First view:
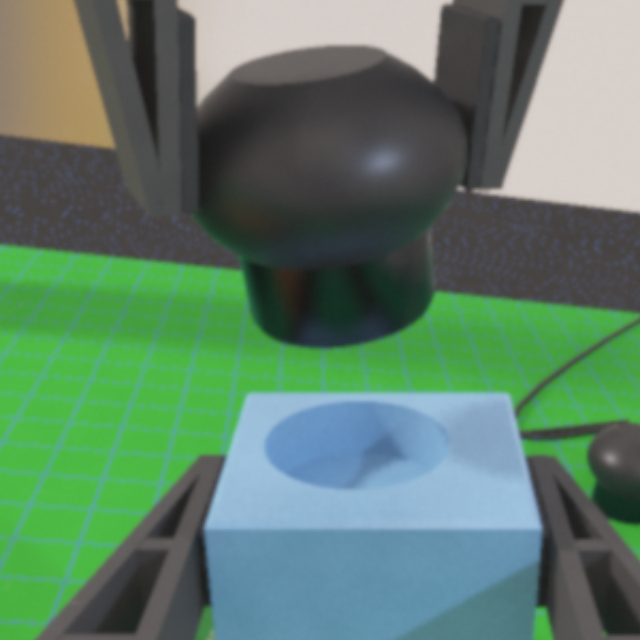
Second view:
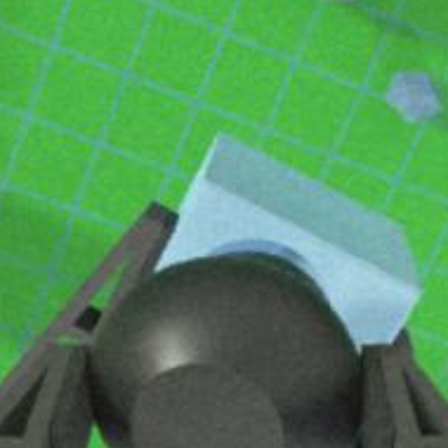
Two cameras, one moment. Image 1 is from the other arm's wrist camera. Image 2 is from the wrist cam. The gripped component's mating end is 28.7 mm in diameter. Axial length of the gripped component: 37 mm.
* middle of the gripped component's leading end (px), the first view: (344, 306)
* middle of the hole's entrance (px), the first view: (357, 441)
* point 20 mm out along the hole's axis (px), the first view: (354, 324)
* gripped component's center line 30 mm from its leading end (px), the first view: (315, 113)
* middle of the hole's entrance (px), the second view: (253, 313)
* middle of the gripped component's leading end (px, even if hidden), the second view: (253, 327)
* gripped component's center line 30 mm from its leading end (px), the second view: (216, 410)
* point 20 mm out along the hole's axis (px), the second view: (249, 355)
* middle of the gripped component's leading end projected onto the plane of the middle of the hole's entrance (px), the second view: (258, 285)
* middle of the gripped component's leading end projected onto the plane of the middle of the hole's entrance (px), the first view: (346, 426)

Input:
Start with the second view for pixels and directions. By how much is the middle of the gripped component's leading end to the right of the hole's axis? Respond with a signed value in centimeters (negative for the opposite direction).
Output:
0.0

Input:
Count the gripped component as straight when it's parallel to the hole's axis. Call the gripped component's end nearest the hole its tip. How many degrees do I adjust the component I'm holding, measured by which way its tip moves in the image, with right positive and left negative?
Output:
-7.7°

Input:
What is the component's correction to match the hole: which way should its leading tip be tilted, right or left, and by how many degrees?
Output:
Left, 7.7 degrees

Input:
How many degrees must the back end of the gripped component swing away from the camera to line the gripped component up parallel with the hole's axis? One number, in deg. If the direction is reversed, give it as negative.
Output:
-2.7

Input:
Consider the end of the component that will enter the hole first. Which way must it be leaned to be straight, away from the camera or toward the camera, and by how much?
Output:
Away from the camera, 2.7°

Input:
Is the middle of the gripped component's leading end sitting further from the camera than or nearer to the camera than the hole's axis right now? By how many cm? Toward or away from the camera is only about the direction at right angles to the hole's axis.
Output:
nearer, 0.6 cm

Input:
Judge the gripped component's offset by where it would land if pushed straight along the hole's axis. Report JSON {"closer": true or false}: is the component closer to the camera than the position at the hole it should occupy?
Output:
{"closer": true}

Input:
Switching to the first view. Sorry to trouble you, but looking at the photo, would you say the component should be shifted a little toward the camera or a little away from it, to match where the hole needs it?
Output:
toward
